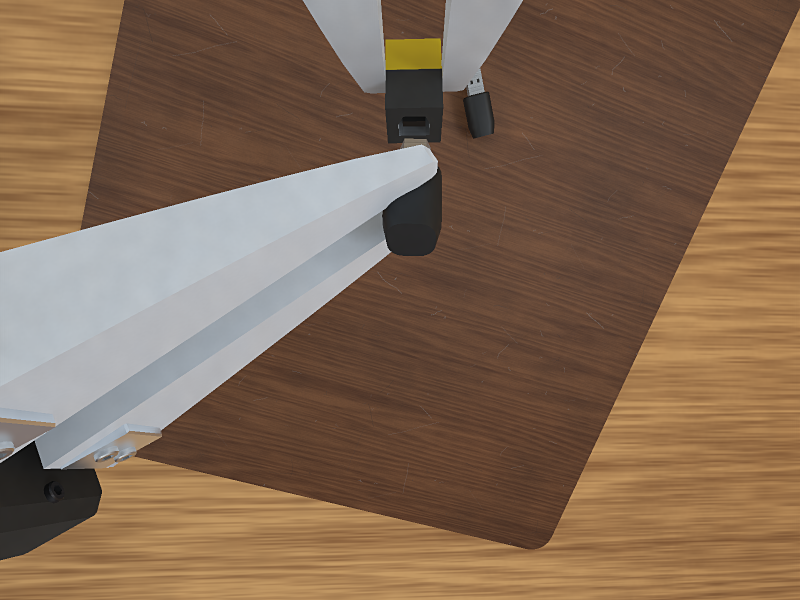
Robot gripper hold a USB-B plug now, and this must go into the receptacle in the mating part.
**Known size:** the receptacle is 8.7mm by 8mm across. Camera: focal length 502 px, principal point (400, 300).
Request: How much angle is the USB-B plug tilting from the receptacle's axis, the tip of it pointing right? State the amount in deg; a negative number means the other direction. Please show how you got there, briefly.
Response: Tip at (415, 150)
30 mm back along its center line: (411, 230)
If it were straight, that would be at (417, 255)
The difference has a component of 5.0 px left
At about 4.31 px/mm, that's 5.0 / 4.31 = 1.2 mm
Its rear end leans asin(1.2 / 30) = 2° that way, so its tip points right
Answer: 2

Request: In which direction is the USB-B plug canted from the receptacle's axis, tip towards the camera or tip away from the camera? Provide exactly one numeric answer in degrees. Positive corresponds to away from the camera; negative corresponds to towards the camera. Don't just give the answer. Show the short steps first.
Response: If it were straight, the USB-B plug would be seen about 54° from end-on
It's seen about 35° from end-on
Its rear end leans 54 - 35 = 19° towards the camera, so its tip points away from the camera
Answer: 19

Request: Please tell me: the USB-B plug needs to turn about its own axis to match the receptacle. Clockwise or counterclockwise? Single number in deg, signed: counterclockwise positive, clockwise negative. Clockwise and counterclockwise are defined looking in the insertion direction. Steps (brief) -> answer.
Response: Across its tip, its midline runs from (400, 150) to (430, 150)
Matched to the receptacle, that would run from (400, 150) to (430, 150)
So it's rolled about 0°
Answer: 0

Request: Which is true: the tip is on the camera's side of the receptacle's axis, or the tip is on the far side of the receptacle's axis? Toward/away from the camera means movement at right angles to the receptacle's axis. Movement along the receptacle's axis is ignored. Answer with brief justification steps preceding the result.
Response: Tip at (415, 150), receptacle at (414, 126)
Gap along the axis ≈ 12.3 mm
Pushed straight in, it lands at (414, 112)
Its miss has a component of 14.2 px towards the camera
Scale that way ≈ 2.46 px/mm
Offset = 14.2 / 2.46 = 5.8 mm
Answer: camera's side
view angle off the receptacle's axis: 51 deg
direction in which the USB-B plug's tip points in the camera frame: [0.05, -0.78, 0.62]
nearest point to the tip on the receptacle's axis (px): (414, 163)
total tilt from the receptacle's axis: 19 deg
